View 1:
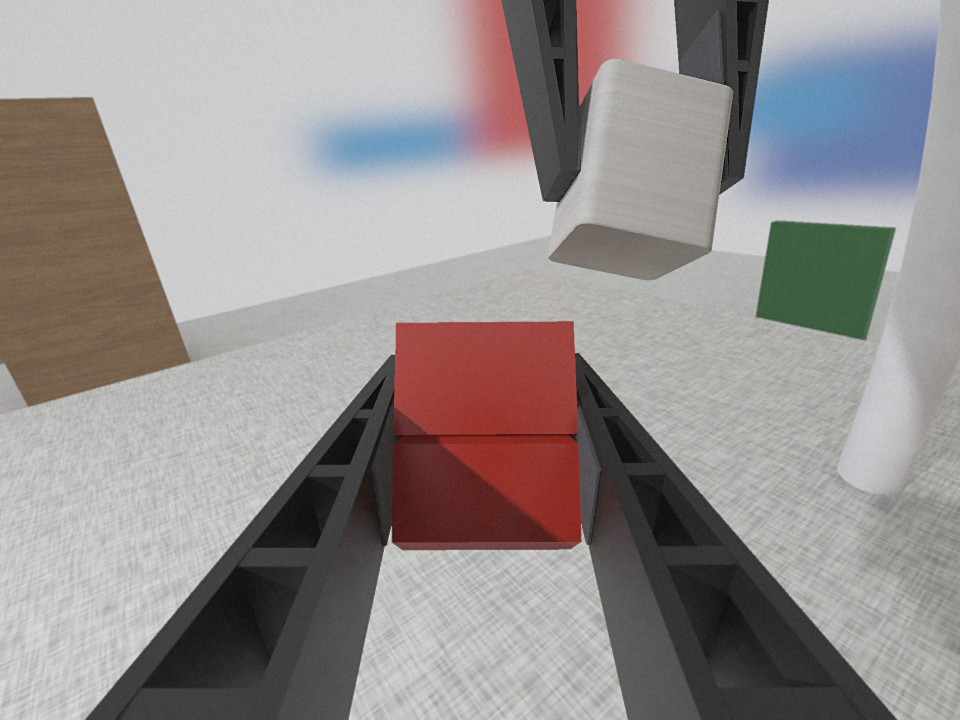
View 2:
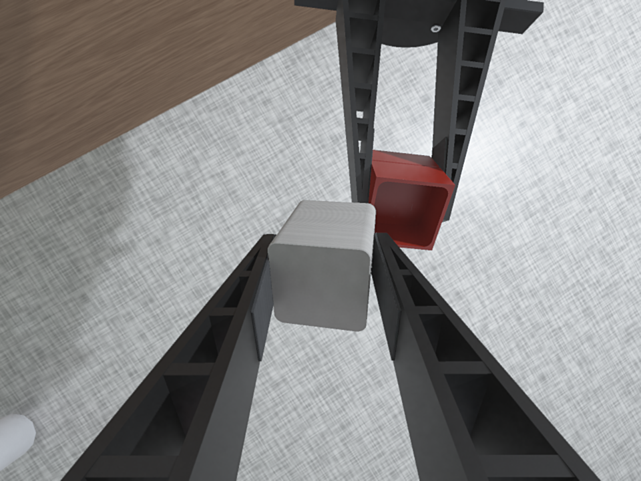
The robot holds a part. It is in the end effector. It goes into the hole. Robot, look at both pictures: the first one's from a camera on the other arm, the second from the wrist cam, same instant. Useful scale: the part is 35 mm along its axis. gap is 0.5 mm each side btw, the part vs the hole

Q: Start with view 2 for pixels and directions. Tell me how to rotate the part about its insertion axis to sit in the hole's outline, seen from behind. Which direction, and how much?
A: Clockwise, 7 degrees

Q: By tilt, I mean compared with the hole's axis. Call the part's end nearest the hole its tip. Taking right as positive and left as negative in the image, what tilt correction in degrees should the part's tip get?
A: -8°

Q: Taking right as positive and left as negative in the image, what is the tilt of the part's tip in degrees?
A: 8°

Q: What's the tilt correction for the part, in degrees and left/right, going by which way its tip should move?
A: 8° left

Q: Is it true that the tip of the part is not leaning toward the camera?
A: Yes

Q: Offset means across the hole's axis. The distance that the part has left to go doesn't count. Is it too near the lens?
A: Yes

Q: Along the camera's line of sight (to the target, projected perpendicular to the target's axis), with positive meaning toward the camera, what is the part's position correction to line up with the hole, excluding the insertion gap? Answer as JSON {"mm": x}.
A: {"mm": -10.1}

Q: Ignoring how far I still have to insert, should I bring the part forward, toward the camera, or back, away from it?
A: I should bring it back.

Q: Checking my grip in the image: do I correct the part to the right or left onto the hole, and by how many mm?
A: Right, 29.7 mm

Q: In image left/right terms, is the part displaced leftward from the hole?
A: Yes
